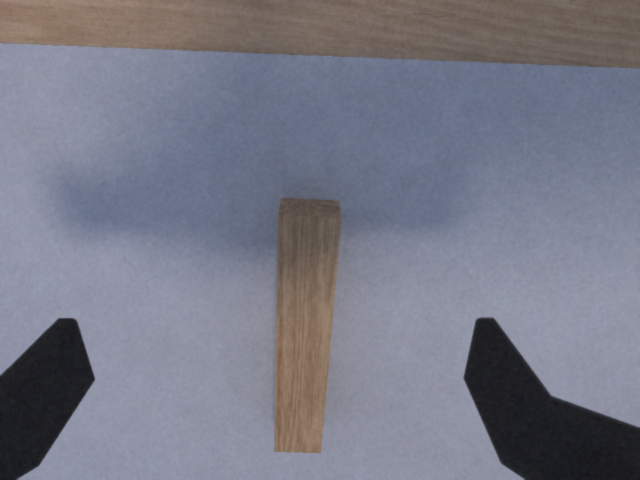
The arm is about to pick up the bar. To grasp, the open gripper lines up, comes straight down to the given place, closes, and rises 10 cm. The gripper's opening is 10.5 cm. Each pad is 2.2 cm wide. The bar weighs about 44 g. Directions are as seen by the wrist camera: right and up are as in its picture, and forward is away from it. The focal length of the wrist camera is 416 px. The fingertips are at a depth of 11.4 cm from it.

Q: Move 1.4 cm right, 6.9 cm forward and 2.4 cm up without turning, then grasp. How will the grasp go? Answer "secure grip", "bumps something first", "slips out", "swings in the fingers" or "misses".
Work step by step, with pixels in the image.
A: Open fingertips: (206, 253) and (445, 253)
Their height above the table: 1.4 cm
Way in: clear.
The fingers overlap it by 0.6 cm from their tips.
Width at the pads: 2.7 cm
Once gripped, the pads press on it head-on.
Weight: about 44 g
Center of mass: (303, 339), 5.1 cm horizontally from the middle of where it's gripped
The pads can hold that.
Answer: secure grip
